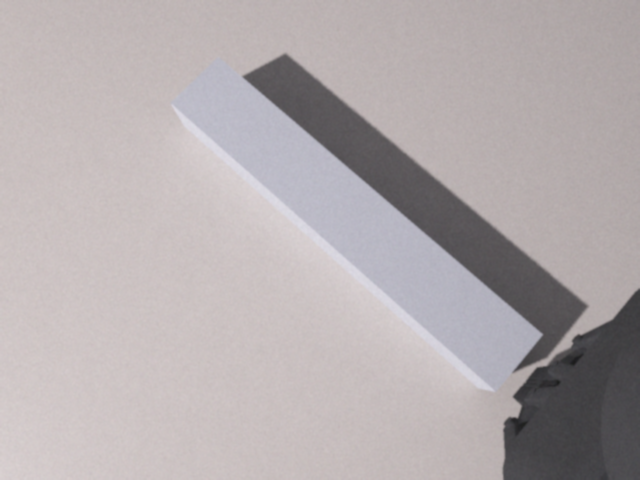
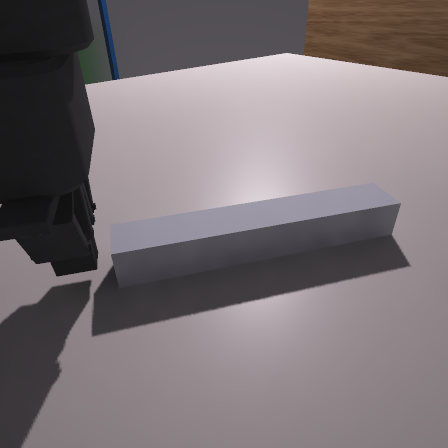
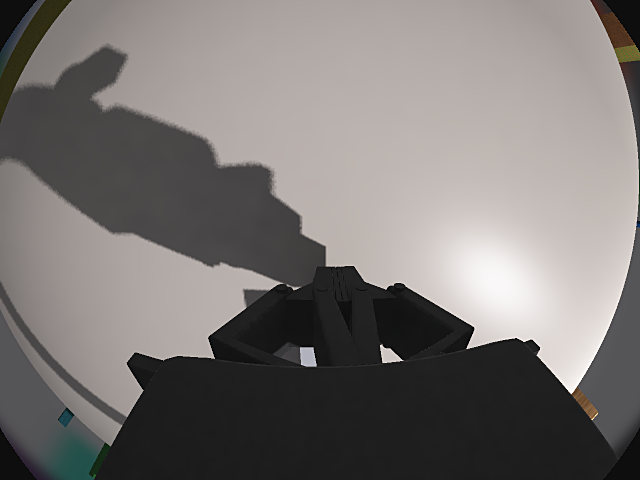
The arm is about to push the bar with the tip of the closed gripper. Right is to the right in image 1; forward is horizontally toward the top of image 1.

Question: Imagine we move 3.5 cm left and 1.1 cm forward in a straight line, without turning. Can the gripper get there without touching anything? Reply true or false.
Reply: false
